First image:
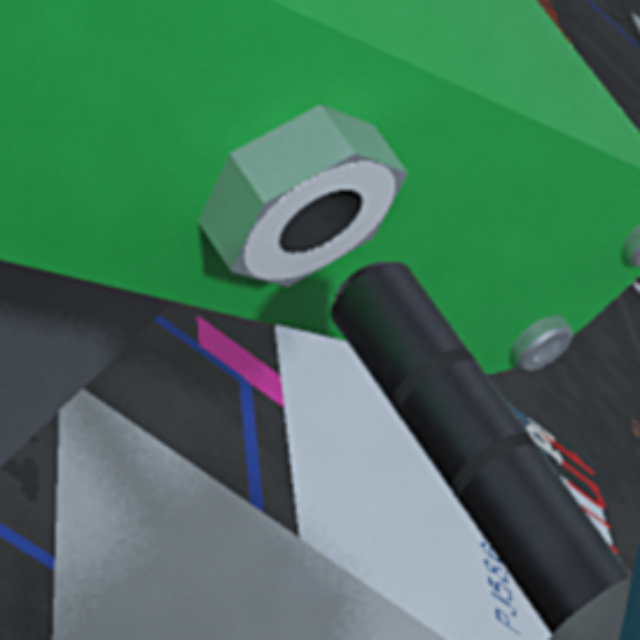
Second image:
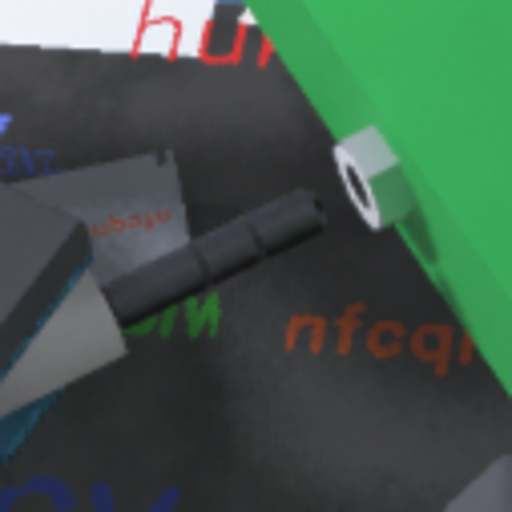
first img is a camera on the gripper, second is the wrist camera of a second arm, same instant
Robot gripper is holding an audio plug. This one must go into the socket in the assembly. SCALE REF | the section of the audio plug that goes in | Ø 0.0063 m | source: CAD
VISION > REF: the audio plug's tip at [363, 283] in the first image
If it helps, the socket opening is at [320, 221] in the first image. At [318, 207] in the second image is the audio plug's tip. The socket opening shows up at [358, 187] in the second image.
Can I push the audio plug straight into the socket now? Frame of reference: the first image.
Yes. It's lined up and straight, so slide it straight in.
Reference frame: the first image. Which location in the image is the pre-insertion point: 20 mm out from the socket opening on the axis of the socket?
[471, 438]
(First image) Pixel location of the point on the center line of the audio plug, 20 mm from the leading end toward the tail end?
[520, 505]
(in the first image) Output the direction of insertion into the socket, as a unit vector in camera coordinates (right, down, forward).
[-0.58, -0.71, 0.40]
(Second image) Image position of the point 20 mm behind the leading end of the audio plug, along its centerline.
[177, 275]
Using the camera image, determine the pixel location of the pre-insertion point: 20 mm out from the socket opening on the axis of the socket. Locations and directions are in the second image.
[219, 255]
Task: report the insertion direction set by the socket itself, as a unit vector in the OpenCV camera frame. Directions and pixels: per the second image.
[0.85, -0.42, 0.32]
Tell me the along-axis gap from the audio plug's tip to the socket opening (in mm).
6 mm
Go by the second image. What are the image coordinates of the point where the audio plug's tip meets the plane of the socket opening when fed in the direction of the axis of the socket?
[358, 187]
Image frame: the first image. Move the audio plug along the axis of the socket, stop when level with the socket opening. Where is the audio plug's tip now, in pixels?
[320, 221]
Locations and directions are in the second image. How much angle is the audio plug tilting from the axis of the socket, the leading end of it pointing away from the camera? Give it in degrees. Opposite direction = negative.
1
